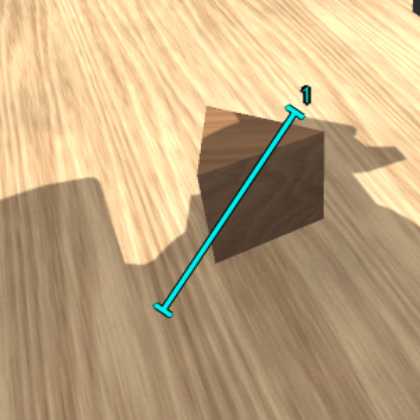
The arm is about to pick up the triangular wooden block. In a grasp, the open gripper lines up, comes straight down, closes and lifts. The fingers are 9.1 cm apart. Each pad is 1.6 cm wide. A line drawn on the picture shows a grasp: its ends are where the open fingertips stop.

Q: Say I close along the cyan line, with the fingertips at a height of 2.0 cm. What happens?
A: It's held firmly, and lifts cleanly.
